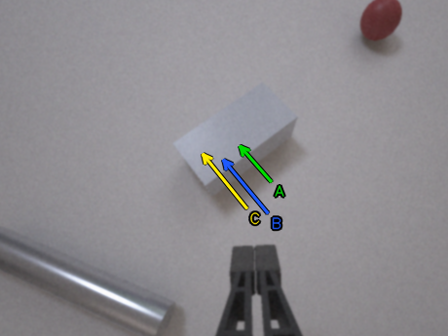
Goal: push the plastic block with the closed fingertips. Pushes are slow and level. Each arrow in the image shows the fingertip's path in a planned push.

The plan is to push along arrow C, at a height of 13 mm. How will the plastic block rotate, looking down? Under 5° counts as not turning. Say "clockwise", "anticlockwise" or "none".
clockwise
